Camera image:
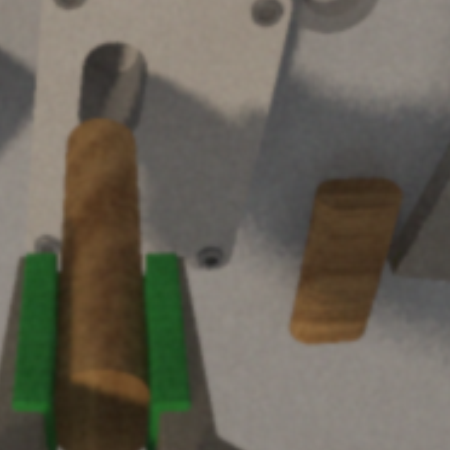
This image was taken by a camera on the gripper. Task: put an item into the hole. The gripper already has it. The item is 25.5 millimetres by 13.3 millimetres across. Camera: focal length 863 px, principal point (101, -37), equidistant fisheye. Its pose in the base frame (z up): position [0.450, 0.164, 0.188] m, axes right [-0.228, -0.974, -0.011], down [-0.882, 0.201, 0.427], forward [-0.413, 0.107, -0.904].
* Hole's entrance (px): (112, 93)
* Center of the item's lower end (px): (101, 170)
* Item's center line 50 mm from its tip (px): (101, 376)
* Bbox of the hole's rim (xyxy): [78, 42, 147, 140]
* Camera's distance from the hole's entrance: 19.0 cm
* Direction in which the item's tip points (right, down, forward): [0.00, -0.44, 0.90]
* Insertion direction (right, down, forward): [0.01, -0.43, 0.90]
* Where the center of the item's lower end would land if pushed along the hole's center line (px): (102, 96)
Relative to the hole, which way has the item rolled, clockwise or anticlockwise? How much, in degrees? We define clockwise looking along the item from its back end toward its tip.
Anticlockwise, 5.5°
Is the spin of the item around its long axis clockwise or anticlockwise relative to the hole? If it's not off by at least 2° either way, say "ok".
Anticlockwise
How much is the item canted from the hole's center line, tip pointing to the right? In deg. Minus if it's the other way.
-0.7
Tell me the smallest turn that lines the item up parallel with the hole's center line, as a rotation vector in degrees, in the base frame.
[-1, 1, 0]
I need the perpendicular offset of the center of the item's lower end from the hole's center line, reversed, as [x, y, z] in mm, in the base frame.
[0.4, -2.3, 0.0]
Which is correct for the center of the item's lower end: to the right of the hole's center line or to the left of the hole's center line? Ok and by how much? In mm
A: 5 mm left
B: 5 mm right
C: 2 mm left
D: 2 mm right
C
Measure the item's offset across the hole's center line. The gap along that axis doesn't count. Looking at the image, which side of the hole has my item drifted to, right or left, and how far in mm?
Left, 2 mm
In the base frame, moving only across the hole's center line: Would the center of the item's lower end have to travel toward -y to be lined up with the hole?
Yes
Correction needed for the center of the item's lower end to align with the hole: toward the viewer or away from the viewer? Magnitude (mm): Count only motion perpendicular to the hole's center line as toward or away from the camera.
Toward, 1 mm
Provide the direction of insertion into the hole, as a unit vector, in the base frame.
[0.00, 0.00, -1.00]
